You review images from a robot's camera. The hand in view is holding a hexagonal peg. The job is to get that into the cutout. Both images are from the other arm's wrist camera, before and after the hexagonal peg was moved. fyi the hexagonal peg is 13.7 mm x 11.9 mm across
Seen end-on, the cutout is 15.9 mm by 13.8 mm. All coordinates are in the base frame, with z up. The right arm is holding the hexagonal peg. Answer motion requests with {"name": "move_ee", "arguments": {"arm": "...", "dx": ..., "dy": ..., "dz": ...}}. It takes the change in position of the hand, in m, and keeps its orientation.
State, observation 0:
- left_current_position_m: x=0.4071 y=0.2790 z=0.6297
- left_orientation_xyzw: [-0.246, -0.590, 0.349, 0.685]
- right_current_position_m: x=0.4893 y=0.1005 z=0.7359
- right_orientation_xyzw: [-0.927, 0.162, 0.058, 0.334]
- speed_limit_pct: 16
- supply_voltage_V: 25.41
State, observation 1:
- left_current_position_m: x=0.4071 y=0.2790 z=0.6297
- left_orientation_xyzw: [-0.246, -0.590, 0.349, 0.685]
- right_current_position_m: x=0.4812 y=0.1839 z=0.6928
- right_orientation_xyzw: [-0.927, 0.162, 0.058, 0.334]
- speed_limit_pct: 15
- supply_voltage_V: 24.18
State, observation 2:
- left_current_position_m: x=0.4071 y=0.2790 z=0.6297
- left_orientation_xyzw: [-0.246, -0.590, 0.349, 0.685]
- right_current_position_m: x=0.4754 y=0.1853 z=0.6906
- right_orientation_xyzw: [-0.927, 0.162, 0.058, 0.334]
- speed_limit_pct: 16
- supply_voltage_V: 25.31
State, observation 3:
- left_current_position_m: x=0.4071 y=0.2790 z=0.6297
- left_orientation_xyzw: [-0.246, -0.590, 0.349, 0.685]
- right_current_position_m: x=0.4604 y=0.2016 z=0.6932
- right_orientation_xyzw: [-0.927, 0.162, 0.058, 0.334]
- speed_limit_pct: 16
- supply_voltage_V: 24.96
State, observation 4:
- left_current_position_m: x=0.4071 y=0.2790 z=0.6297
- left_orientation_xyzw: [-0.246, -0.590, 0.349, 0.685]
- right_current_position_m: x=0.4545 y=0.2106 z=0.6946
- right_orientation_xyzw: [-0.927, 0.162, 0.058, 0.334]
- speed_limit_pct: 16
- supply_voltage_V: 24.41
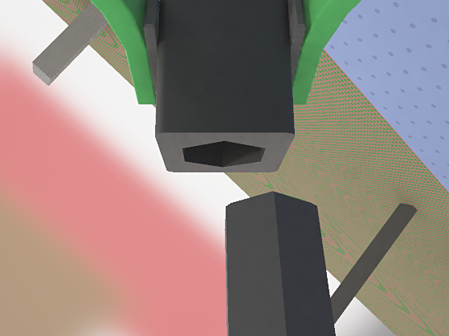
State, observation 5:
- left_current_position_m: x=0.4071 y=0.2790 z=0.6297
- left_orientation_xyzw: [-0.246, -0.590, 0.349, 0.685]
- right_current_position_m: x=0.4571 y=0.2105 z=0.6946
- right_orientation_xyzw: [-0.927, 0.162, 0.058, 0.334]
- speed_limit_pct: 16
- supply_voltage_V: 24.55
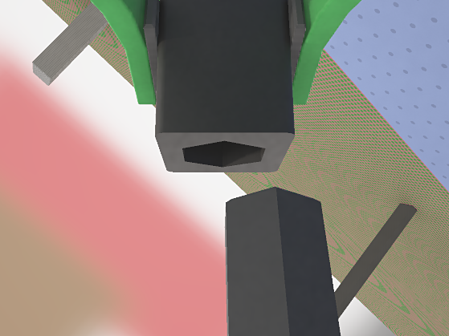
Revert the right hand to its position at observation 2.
{"name": "move_ee", "arguments": {"arm": "right", "dx": 0.0183, "dy": -0.0252, "dz": -0.0040}}
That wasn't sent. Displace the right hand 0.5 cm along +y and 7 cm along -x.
{"name": "move_ee", "arguments": {"arm": "right", "dx": -0.0700, "dy": 0.0050, "dz": 0.0000}}
